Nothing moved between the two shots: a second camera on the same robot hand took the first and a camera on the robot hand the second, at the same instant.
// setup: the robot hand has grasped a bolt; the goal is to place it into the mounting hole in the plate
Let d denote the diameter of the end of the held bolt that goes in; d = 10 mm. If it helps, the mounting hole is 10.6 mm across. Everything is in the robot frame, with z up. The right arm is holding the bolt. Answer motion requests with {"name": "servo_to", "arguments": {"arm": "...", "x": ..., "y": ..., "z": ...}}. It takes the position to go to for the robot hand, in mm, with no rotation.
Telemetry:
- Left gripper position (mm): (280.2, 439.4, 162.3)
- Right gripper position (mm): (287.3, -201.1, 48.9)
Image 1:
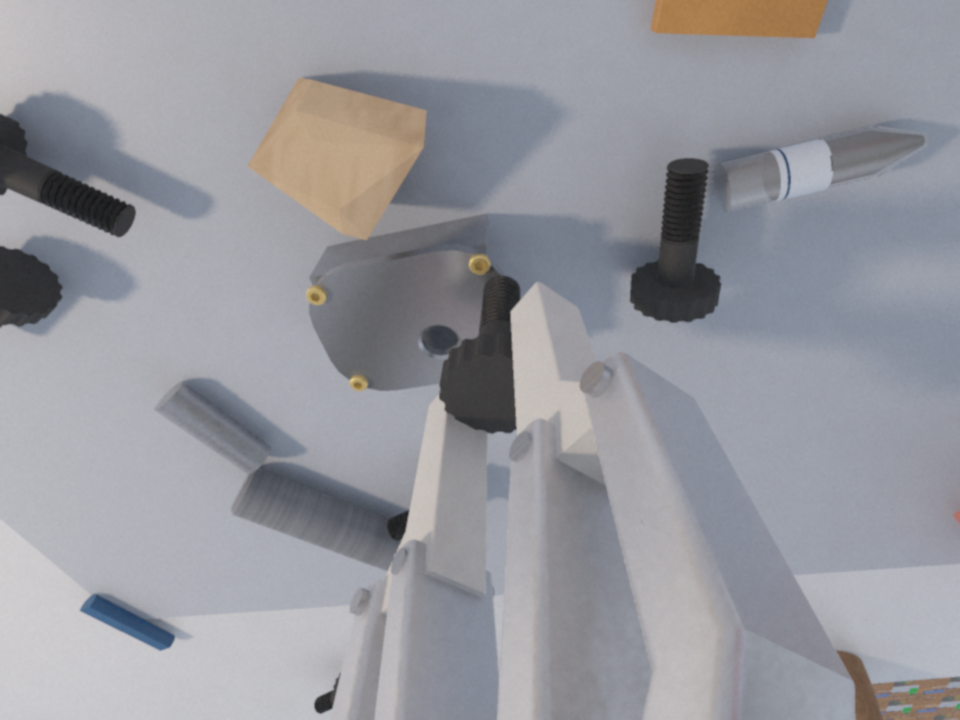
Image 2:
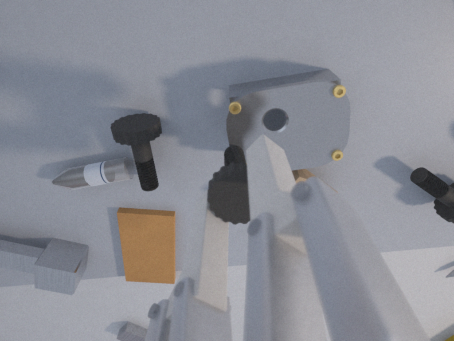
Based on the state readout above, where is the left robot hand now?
(280.2, 439.4, 162.3)
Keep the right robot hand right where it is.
{"name": "servo_to", "arguments": {"arm": "right", "x": 287.3, "y": -201.1, "z": 48.9}}
